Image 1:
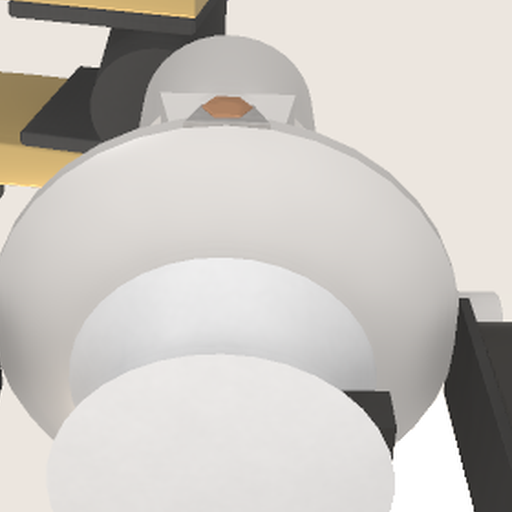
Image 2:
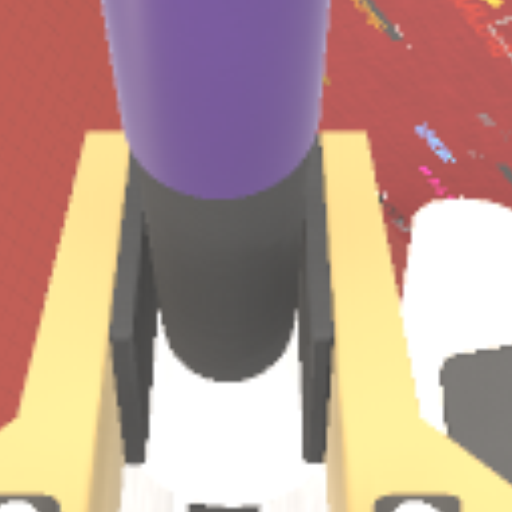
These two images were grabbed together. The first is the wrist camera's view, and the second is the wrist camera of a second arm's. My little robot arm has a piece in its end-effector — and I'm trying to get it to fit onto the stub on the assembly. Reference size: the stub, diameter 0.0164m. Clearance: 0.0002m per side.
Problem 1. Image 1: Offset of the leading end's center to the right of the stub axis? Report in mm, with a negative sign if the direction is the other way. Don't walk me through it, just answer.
+8.7

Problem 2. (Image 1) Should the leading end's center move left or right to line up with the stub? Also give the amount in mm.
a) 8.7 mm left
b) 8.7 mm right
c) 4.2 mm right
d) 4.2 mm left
a

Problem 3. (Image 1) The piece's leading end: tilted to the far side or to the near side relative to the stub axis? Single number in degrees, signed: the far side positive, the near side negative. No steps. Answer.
0
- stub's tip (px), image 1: [156, 110]
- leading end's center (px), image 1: [227, 112]
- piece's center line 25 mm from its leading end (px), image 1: [225, 221]
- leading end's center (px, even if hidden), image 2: [229, 244]
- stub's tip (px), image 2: [228, 312]
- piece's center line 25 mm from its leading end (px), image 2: [231, 319]
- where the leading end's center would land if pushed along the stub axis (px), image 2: [229, 243]
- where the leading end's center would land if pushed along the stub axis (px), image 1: [227, 112]
